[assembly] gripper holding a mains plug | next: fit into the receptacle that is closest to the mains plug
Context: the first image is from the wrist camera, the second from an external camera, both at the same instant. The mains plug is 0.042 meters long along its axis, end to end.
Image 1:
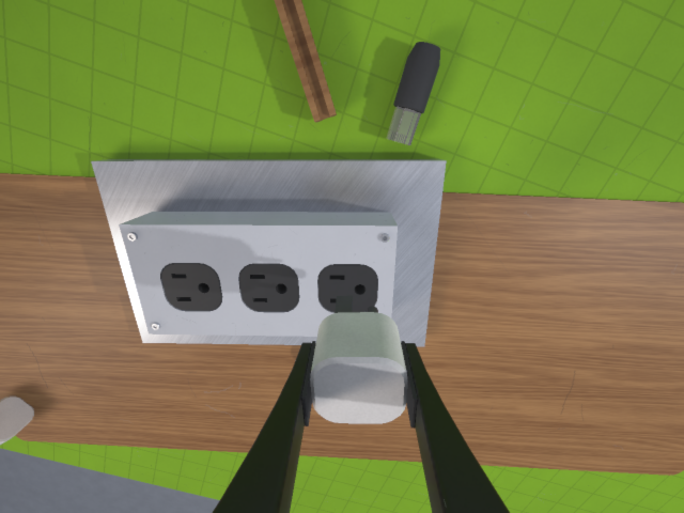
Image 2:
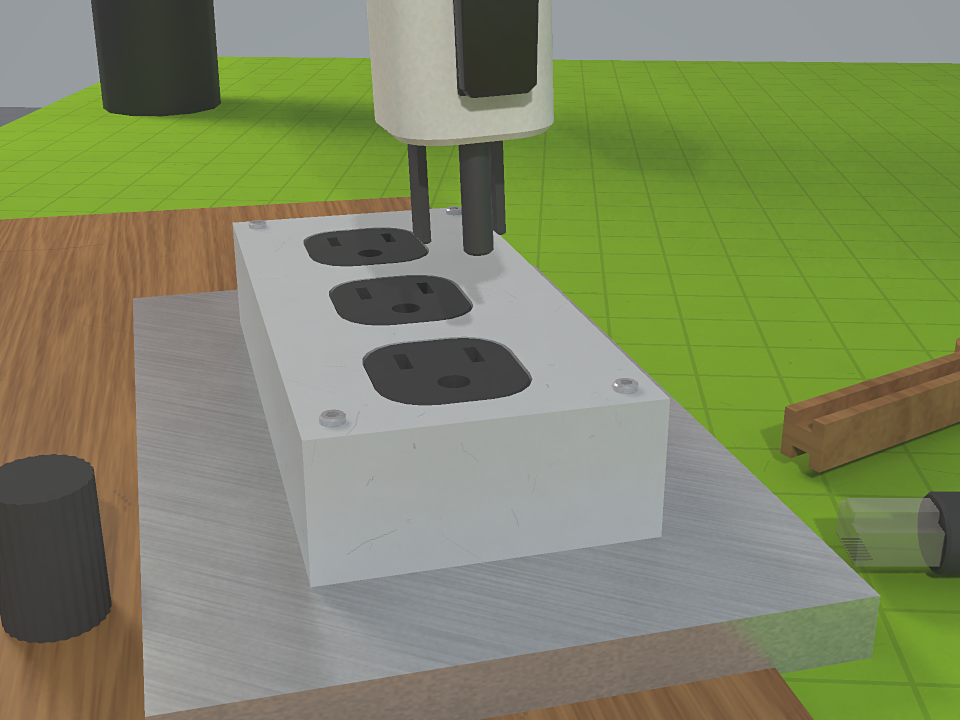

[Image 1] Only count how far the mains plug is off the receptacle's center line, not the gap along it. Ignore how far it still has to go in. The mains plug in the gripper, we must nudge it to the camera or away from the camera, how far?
Away from the camera, 2.9 mm.
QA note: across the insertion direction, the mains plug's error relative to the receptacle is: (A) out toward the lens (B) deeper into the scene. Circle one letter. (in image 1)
A
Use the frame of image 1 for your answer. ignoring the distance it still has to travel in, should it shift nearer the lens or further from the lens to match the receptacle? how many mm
further from the lens, 2.9 mm
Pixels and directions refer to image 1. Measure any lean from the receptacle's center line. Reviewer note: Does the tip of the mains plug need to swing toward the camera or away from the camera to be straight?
The tip needs to swing 2° away from the camera.
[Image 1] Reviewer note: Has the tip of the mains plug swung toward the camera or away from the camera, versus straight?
The tip has swung 2° toward the camera.
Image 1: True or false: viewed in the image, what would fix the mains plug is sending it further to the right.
False
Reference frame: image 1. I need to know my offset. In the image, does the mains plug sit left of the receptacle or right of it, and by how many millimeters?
Right of it, 4.2 mm
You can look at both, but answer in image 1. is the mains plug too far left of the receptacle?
no
